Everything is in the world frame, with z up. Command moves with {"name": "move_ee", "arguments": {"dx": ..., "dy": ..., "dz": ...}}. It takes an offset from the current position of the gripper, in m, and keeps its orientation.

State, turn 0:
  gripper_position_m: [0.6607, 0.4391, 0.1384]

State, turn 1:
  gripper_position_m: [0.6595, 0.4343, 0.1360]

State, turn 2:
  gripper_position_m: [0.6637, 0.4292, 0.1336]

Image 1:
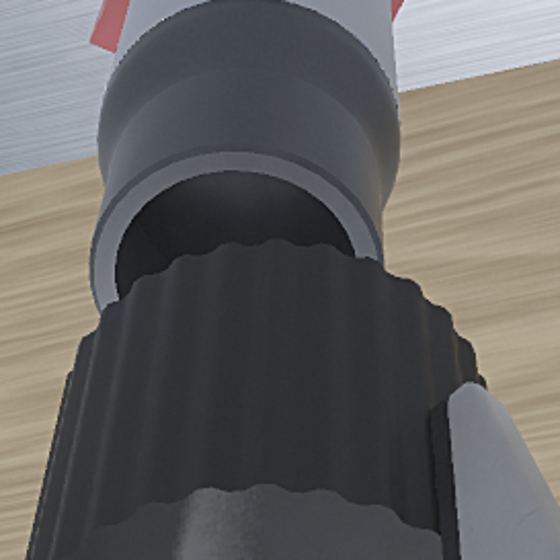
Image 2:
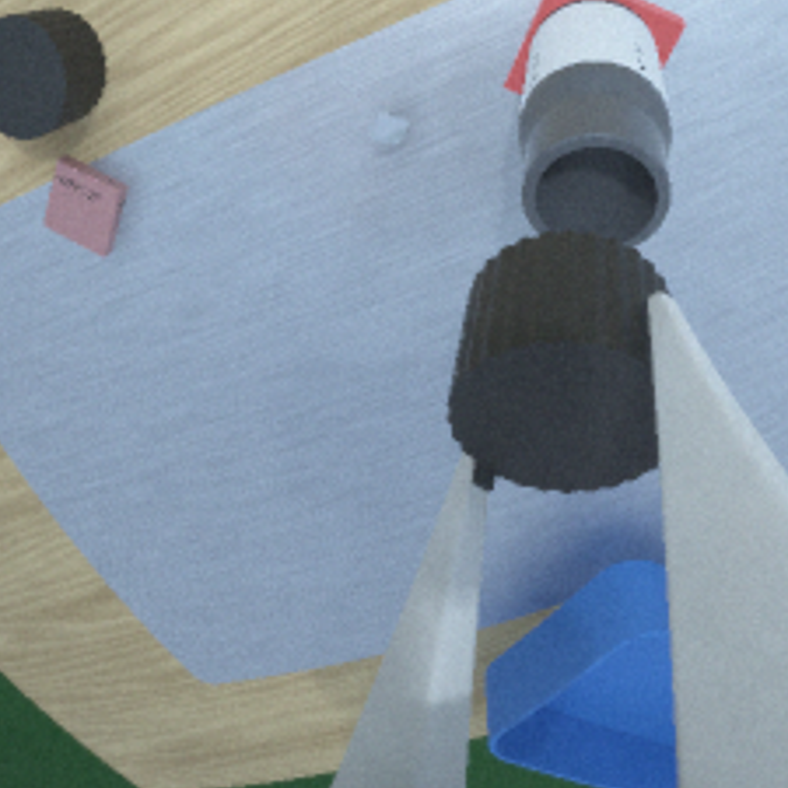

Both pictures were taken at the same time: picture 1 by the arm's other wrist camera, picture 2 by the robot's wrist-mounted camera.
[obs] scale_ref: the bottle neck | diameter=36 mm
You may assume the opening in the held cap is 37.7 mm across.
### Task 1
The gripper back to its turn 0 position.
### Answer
{"name": "move_ee", "arguments": {"dx": -0.0030, "dy": 0.0099, "dz": 0.0048}}
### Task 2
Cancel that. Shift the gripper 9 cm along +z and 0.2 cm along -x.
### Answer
{"name": "move_ee", "arguments": {"dx": -0.0020, "dy": 0.0000, "dz": 0.0900}}
